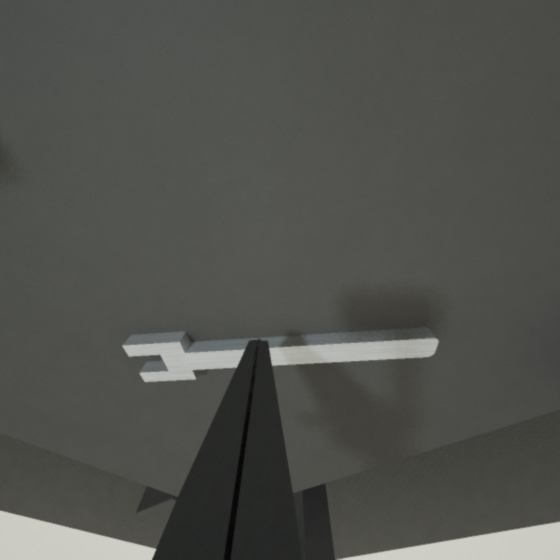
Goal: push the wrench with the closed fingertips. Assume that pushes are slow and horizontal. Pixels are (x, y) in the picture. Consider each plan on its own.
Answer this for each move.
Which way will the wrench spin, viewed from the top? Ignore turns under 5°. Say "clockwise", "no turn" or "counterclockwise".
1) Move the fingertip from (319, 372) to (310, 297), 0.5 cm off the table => counterclockwise
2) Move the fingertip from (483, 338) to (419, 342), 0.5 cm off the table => no turn
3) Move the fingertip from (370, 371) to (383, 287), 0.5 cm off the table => counterclockwise
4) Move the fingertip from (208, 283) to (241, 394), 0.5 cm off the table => counterclockwise
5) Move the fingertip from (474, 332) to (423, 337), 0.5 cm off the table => no turn
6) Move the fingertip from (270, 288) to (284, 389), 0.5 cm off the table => clockwise
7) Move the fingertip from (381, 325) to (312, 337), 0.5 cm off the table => no turn
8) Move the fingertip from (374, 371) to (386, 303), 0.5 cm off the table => counterclockwise
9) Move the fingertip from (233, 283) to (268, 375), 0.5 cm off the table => counterclockwise
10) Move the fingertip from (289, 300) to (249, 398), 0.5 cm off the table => clockwise
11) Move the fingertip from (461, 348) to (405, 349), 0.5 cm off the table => no turn
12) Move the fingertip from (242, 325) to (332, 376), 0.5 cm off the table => clockwise
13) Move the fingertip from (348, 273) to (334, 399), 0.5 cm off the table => clockwise
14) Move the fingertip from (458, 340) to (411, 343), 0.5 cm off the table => no turn
